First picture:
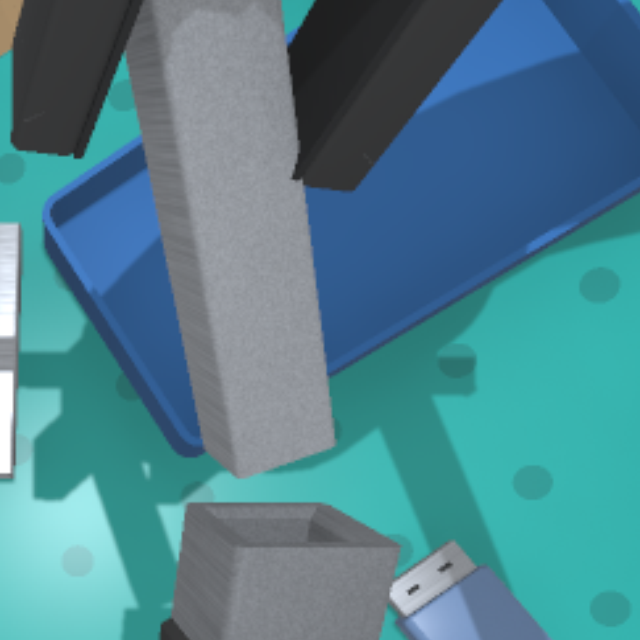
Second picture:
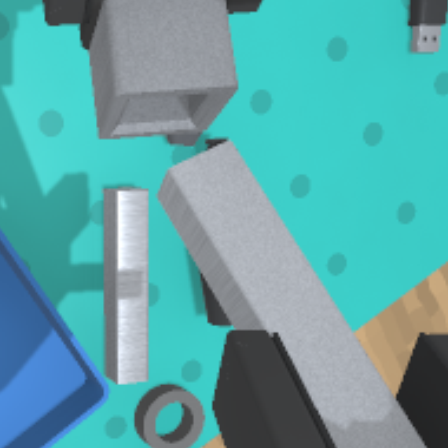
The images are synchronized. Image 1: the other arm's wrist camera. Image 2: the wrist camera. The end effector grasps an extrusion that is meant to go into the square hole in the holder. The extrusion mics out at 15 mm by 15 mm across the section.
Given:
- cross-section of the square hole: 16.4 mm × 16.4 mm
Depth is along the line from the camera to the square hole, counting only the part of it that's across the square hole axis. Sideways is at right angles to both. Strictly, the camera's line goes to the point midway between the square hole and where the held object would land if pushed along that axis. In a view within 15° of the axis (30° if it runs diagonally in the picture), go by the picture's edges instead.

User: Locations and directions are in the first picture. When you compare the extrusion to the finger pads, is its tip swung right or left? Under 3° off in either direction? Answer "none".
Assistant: Right
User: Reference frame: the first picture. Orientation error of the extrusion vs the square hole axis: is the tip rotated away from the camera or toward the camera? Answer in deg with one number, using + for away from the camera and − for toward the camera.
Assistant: 16
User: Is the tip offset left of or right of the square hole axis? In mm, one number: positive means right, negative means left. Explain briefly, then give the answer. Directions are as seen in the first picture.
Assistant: Tip at (266, 446), square hole at (285, 523)
Gap along the axis ≈ 12.3 mm
Pushed straight in, it lands at (254, 521)
Its miss has a component of 31.2 px left
Scale that way ≈ 6.71 px/mm
Offset = 31.2 / 6.71 = 4.6 mm
=> -4.6
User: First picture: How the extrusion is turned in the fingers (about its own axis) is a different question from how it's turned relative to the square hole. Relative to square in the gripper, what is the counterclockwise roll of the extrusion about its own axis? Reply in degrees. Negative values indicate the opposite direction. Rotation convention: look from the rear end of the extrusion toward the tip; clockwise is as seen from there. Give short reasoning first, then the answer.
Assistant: Across its tip, its midline runs from (219, 463) to (314, 429)
Square in the fingers, that would run from (219, 462) to (315, 430)
So it's rolled about 2° counterclockwise
=> 2
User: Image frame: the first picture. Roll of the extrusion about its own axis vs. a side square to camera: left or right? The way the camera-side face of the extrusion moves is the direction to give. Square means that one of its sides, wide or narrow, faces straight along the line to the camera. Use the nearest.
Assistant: Right
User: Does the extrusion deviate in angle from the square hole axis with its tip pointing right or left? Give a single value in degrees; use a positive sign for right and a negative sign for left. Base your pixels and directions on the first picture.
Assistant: 15
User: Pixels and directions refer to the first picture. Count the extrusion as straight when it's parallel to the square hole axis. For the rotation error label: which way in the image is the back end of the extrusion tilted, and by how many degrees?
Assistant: Left, 15°
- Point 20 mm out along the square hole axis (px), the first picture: (308, 398)
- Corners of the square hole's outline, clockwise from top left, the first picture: (216, 509), (312, 509), (362, 539), (255, 539)
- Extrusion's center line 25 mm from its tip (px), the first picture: (241, 291)
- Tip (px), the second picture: (192, 169)
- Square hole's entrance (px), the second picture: (164, 114)
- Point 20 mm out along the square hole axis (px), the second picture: (175, 204)
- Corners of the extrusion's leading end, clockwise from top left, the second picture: (167, 168), (232, 138), (214, 170), (155, 197)
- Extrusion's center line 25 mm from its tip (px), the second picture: (253, 269)
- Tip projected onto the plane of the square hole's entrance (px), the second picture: (185, 114)
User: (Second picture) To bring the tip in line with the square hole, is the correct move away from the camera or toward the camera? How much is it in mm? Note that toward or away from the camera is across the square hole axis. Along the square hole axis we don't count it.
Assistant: Toward, 2.1 mm
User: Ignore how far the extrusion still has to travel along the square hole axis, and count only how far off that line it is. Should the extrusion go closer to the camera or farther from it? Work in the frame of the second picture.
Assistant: Closer
